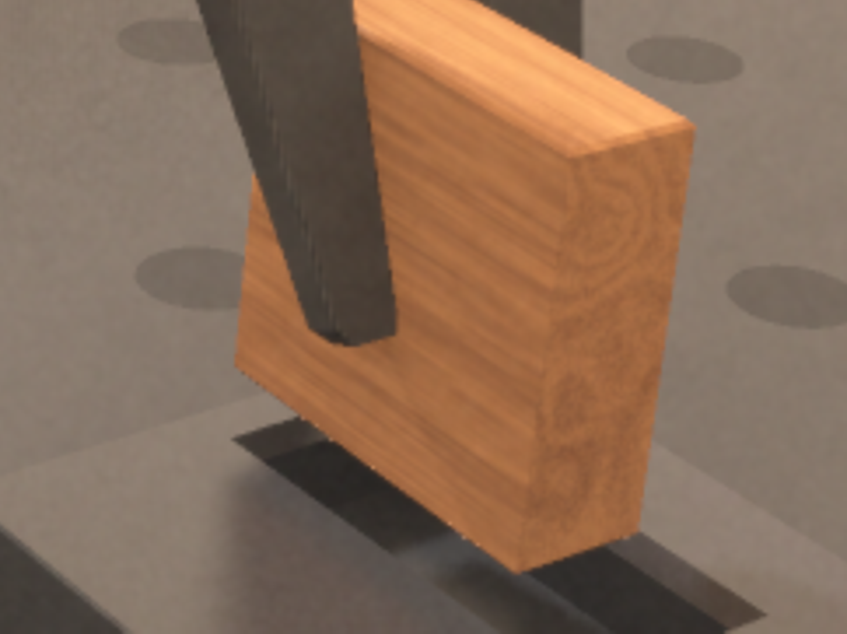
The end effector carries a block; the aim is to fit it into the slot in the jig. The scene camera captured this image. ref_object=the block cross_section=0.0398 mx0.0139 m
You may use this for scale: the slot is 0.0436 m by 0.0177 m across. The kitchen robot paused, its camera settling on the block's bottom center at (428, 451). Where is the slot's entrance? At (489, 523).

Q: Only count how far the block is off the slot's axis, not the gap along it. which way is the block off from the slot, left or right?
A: left

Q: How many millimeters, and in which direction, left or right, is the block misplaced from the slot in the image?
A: 6.0 mm, left
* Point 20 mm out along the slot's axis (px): (509, 321)
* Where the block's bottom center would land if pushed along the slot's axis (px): (423, 500)
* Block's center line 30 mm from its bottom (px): (464, 145)
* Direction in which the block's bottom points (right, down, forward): [-0.08, 0.94, 0.33]
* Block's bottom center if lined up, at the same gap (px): (493, 474)
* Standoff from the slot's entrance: 4.9 mm

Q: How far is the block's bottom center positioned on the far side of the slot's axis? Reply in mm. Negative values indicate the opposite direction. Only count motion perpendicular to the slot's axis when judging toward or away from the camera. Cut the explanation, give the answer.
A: 2.7

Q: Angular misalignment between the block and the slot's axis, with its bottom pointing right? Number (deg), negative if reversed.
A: -1
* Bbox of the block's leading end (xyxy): [241, 342, 628, 574]
